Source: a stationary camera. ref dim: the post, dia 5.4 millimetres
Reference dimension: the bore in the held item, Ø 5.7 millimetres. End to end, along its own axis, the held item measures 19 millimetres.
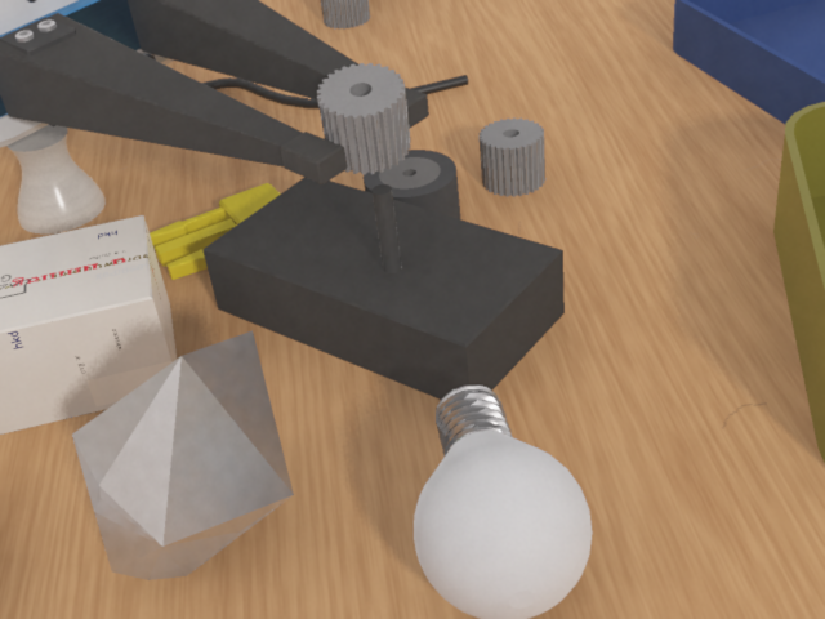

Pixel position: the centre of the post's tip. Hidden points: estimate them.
(381, 189)
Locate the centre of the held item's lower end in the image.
(368, 146)
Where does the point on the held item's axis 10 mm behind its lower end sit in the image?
(364, 116)
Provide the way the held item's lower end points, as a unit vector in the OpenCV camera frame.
[0.08, 0.66, 0.75]
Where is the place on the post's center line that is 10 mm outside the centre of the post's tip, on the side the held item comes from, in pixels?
(377, 156)
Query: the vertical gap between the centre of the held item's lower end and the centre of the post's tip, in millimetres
11
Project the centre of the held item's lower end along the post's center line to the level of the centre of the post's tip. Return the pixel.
(373, 181)
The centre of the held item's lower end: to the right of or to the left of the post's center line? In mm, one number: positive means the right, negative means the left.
-2
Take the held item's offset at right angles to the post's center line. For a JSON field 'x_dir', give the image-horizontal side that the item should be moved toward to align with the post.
right
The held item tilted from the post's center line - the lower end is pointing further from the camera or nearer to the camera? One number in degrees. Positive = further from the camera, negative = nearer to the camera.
12
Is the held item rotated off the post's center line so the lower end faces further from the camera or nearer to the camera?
further
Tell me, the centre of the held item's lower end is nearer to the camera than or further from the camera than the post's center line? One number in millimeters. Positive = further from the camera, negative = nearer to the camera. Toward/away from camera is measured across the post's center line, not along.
5
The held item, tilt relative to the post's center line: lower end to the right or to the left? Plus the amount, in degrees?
0°
